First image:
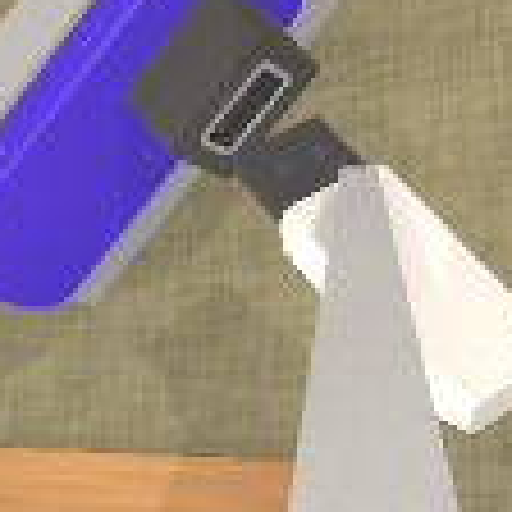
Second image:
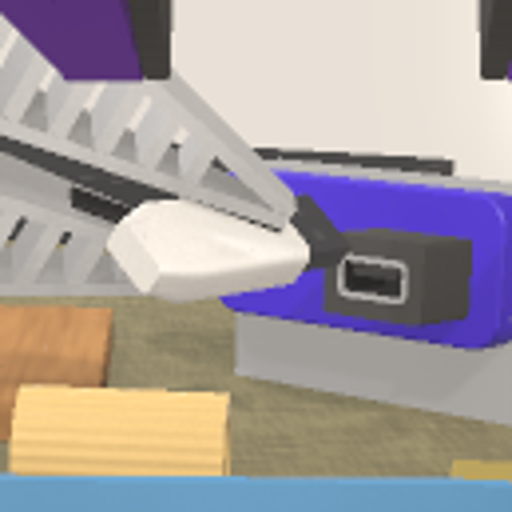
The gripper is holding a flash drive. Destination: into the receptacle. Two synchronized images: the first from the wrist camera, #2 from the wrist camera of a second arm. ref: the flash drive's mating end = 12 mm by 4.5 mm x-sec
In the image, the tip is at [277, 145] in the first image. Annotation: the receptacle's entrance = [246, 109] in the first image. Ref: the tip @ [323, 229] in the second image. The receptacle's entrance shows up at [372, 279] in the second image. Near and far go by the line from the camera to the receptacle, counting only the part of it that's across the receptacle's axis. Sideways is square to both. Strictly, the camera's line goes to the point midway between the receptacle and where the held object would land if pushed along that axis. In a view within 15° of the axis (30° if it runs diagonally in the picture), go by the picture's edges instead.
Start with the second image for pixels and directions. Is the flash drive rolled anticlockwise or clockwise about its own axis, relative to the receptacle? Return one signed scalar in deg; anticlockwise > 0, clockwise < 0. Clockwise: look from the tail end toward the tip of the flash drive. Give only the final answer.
-40
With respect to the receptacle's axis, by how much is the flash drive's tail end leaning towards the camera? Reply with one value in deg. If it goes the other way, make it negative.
0
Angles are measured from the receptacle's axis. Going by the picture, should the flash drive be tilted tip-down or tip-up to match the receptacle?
tip-down
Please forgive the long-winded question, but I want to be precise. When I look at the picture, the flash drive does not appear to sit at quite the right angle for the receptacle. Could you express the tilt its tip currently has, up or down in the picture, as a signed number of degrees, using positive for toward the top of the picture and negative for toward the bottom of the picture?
+2°
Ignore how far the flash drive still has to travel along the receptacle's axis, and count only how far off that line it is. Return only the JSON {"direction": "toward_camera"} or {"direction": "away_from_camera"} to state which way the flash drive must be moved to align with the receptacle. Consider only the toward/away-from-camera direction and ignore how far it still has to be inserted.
{"direction": "away_from_camera"}
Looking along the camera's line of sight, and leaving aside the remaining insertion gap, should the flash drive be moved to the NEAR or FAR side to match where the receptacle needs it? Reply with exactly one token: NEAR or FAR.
FAR
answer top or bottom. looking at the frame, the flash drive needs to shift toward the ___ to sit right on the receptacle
bottom
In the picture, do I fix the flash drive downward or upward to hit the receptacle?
Fix it downward in the picture.
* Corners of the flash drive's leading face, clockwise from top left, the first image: [234, 152], [318, 113], [318, 139], [237, 178]
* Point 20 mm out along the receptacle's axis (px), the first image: [325, 197]
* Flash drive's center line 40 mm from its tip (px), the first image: [483, 368]
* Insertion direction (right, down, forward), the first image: [-0.57, -0.61, 0.55]
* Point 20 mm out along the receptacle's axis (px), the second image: [297, 288]
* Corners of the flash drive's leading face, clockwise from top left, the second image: [309, 193], [353, 246], [338, 266], [295, 213]
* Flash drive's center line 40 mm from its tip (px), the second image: [153, 254]
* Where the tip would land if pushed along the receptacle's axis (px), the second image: [384, 224]
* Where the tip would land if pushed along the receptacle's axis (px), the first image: [212, 73]
